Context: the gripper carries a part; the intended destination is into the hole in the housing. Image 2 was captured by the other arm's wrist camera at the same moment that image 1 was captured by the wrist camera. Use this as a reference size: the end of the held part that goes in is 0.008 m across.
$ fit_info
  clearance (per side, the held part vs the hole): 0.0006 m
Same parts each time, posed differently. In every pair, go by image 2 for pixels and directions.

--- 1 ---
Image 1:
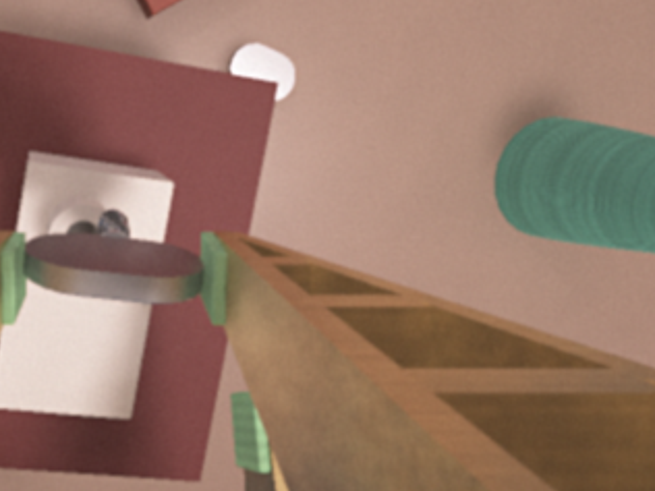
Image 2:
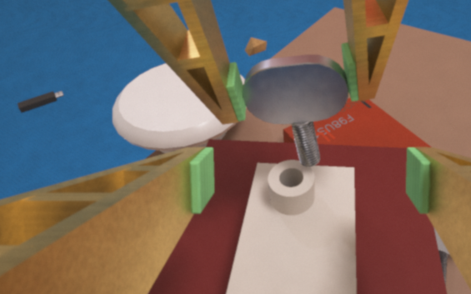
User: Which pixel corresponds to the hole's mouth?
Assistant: (291, 177)

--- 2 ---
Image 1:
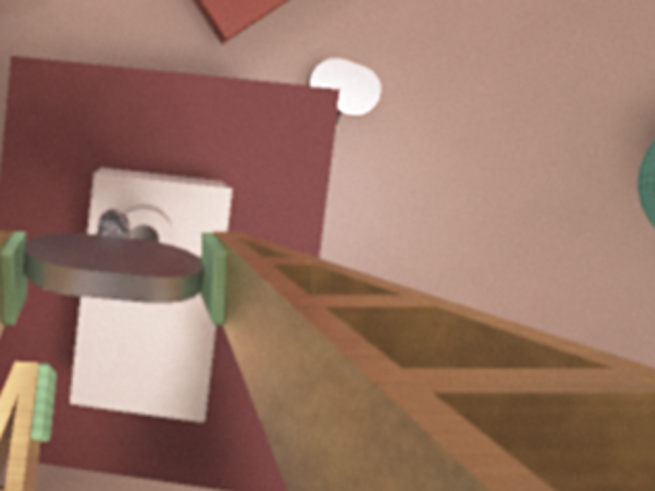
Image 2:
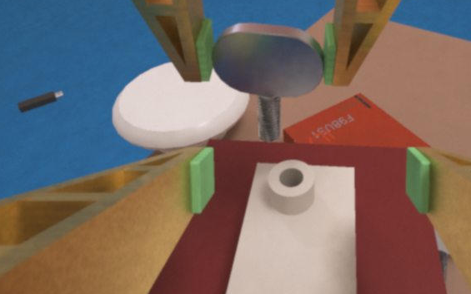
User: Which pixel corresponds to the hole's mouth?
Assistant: (291, 177)

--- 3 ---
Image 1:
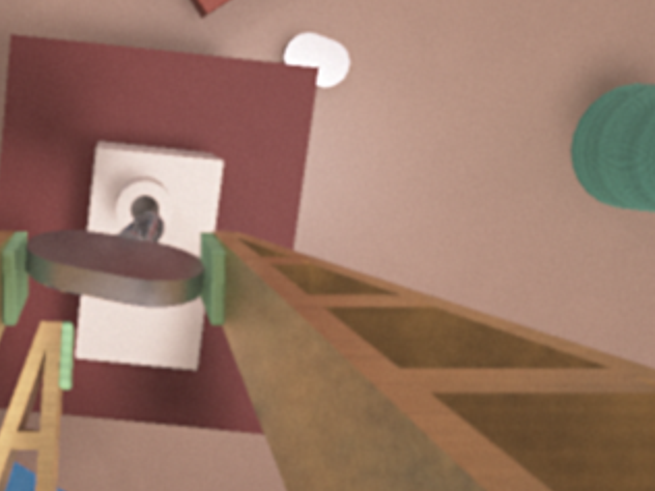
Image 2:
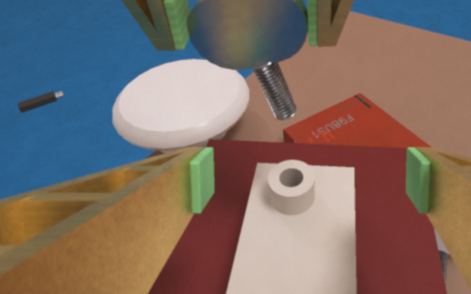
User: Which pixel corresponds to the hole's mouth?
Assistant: (291, 177)
